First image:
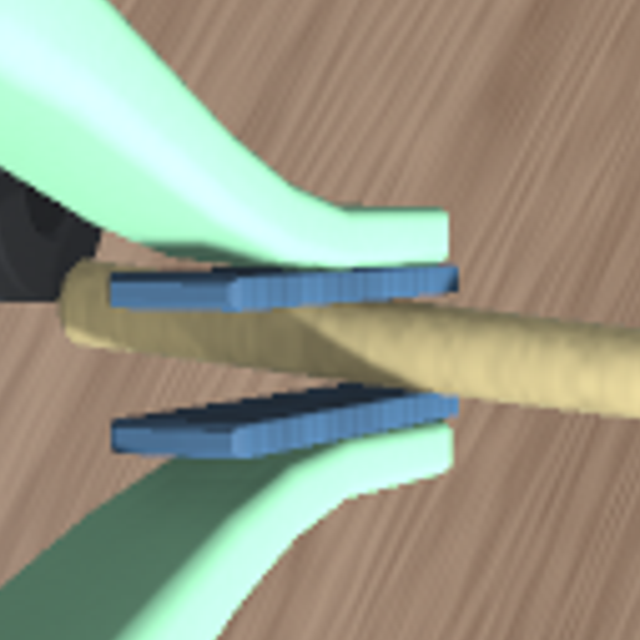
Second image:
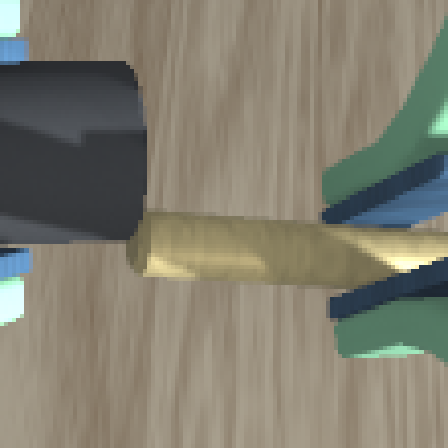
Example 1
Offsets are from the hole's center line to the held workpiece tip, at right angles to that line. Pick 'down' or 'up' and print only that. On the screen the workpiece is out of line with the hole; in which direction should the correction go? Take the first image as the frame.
up
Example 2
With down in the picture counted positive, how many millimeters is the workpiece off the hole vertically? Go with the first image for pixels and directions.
8 mm
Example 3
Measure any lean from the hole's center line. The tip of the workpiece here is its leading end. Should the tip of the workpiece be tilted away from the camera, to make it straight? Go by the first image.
Yes
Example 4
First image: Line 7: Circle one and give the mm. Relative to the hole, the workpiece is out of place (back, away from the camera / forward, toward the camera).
Back, away from the camera, 2 mm
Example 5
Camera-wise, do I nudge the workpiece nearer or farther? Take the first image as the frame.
nearer
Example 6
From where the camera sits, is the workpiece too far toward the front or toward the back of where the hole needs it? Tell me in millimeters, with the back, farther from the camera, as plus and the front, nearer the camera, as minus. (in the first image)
+2 mm
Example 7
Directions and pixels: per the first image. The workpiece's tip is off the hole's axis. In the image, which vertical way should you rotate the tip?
Down
